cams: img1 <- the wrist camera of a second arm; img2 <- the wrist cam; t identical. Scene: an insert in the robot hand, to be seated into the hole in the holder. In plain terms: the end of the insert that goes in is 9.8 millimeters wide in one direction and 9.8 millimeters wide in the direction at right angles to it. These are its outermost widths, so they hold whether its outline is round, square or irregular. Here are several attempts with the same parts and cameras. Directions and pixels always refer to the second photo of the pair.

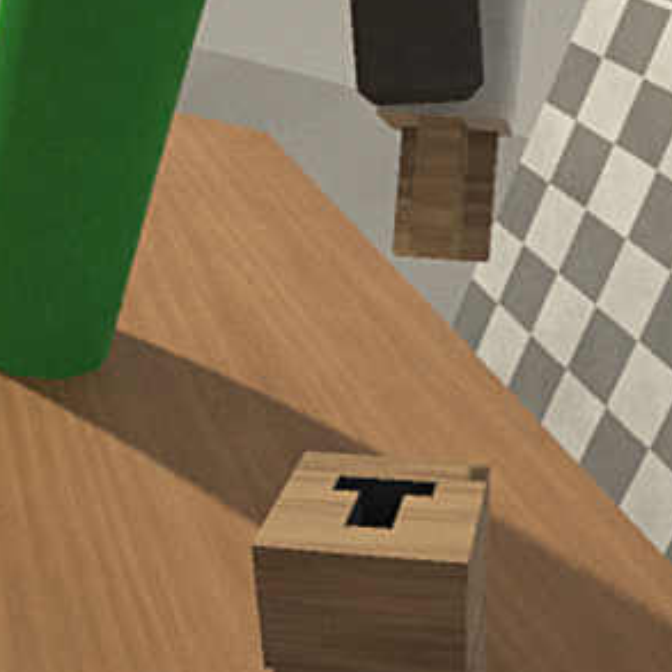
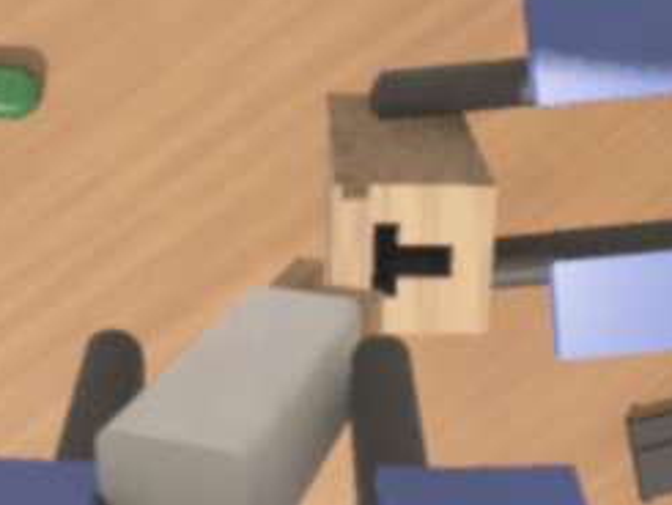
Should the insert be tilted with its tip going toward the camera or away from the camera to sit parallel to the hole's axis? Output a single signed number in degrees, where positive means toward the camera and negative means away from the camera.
5.1
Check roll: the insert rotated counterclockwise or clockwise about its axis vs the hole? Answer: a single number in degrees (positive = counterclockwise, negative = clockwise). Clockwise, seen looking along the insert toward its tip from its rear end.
0.0
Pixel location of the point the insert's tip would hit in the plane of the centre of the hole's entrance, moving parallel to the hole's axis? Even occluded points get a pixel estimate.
(334,228)
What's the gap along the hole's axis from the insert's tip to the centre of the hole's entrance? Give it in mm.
22.4 mm

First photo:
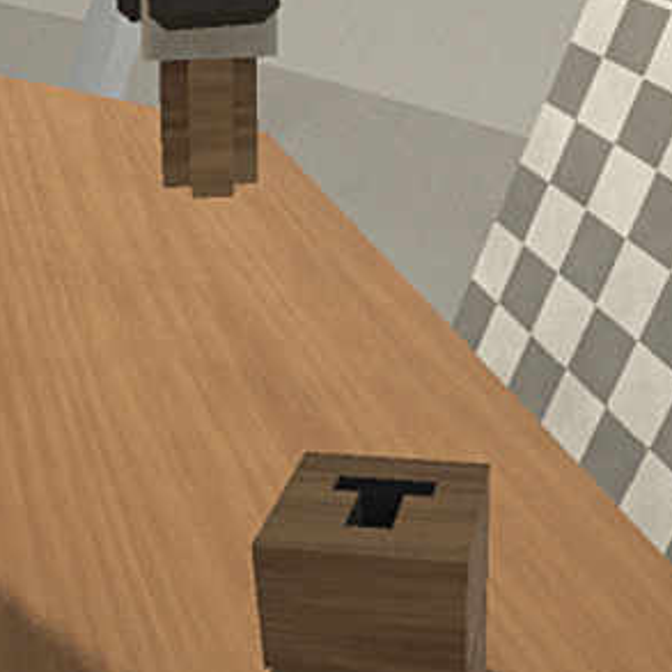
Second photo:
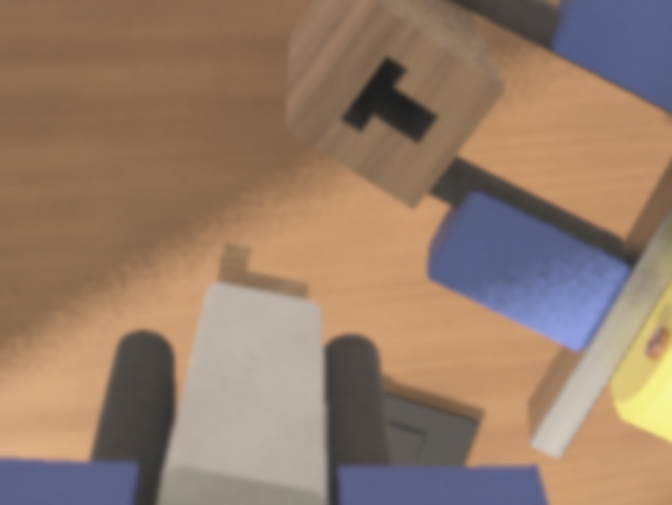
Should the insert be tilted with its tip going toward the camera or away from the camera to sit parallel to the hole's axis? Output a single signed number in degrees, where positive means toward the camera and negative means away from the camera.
1.6
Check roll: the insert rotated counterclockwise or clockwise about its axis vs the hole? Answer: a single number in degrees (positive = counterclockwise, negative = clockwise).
22.1
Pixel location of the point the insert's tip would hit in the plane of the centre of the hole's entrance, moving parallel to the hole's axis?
(268,186)
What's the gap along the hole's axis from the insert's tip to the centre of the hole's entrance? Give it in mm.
29.5 mm

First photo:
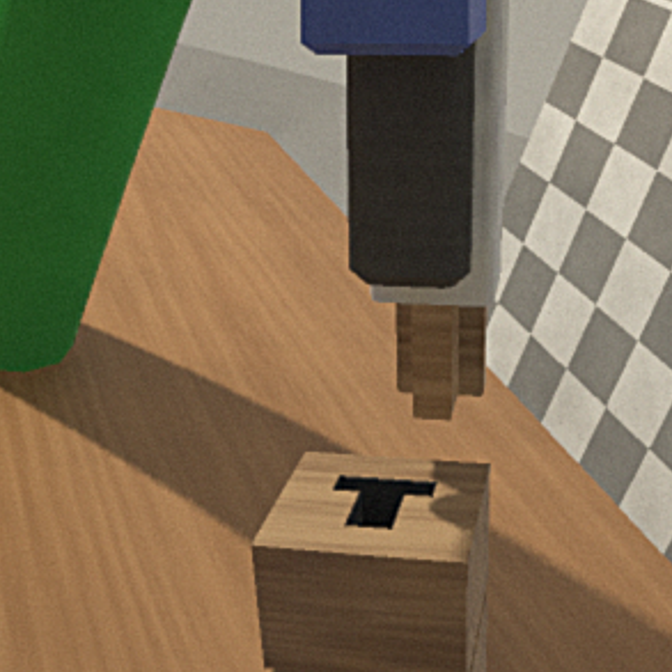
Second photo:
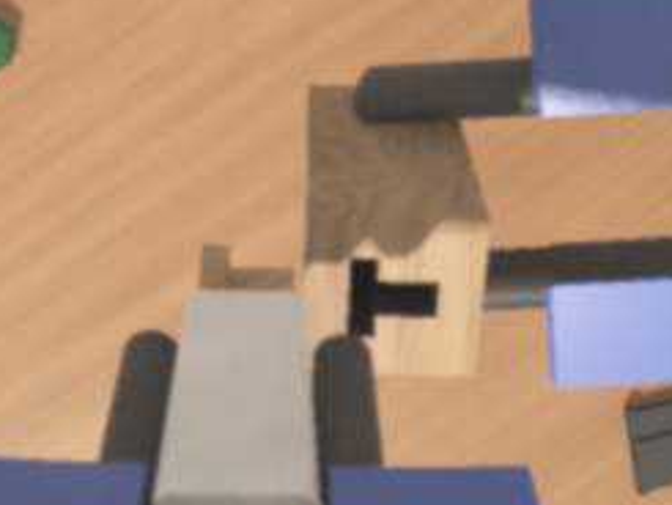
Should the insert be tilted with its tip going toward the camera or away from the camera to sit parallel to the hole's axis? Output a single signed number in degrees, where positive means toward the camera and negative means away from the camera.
0.0
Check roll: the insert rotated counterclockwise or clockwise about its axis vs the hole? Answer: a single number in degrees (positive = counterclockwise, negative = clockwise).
1.1
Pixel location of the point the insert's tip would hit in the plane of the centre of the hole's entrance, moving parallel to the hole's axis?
(250,266)
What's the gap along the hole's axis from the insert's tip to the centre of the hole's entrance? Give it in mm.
4.2 mm
